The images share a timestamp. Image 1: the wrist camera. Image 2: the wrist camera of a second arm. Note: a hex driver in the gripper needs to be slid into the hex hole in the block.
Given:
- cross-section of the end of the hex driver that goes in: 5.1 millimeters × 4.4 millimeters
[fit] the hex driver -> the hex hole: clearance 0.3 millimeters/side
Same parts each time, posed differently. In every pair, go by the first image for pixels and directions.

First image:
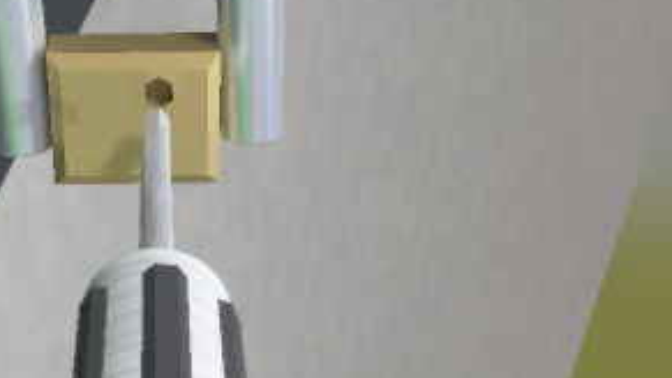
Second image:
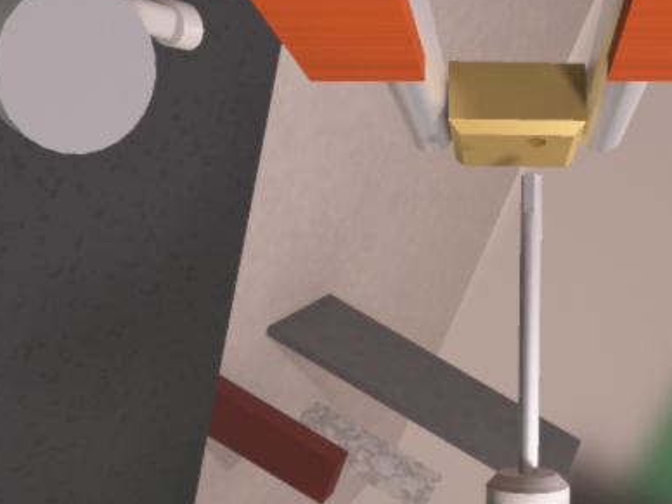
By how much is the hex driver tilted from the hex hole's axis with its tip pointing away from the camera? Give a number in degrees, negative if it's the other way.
-2

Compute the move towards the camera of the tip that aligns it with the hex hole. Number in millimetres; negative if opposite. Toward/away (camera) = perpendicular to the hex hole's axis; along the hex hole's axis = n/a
3

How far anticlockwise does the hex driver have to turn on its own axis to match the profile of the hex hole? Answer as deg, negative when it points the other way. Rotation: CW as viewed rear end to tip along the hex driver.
15

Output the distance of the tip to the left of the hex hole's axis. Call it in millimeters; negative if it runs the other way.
1

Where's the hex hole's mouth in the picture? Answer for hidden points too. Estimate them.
[158, 93]

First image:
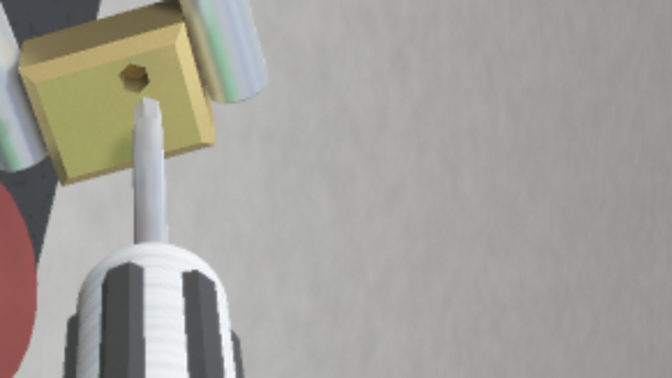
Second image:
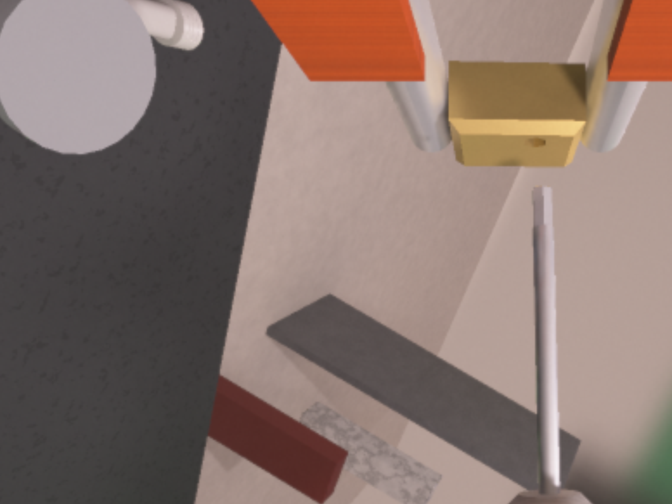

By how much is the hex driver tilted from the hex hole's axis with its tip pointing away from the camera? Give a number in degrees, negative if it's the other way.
3

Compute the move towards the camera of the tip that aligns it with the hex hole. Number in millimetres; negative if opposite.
1

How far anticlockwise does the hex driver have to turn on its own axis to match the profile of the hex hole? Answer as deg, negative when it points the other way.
1

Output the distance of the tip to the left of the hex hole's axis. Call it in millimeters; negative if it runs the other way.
-2

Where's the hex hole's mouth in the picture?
[134, 78]
